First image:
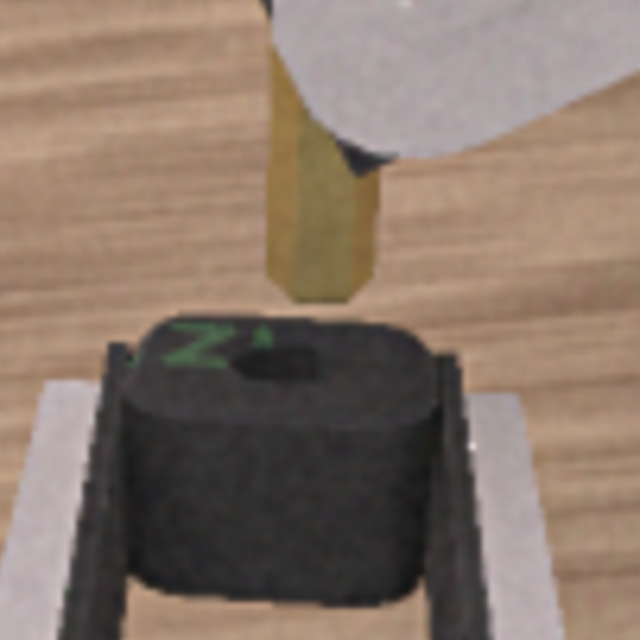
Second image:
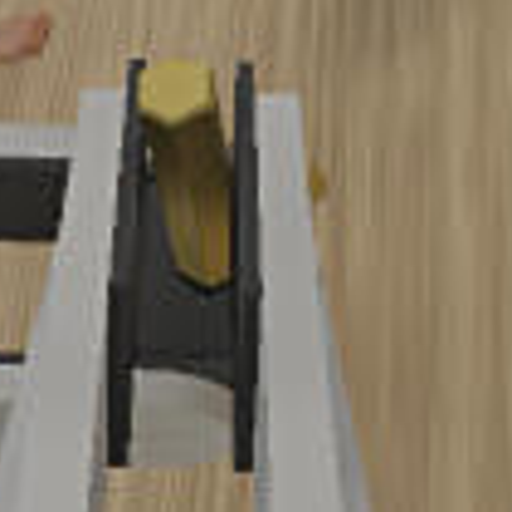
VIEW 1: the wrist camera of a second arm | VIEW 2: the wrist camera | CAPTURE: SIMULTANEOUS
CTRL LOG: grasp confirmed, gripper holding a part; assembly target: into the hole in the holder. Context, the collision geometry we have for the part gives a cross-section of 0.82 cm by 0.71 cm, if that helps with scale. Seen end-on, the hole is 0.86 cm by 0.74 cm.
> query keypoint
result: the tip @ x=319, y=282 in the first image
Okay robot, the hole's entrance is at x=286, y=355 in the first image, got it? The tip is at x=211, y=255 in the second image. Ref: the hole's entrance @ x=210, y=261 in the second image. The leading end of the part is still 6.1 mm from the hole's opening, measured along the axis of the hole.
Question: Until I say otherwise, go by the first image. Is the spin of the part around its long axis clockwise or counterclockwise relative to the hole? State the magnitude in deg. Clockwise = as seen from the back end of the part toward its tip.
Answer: counterclockwise, 6°
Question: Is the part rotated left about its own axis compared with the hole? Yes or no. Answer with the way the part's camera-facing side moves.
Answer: no
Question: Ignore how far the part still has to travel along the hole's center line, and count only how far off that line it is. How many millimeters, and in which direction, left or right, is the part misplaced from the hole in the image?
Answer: 2.3 mm, right
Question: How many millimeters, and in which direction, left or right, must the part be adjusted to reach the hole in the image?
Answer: 2.3 mm, left
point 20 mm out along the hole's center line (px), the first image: x=294, y=102
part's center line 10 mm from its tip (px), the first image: x=324, y=162
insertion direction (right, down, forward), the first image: [-0.04, 0.89, 0.46]
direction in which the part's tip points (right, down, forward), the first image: [-0.05, 0.82, 0.56]
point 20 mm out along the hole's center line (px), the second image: x=215, y=175
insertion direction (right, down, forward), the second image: [-0.02, 0.51, 0.86]
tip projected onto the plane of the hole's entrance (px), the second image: x=210, y=279
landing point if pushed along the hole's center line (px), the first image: x=316, y=356
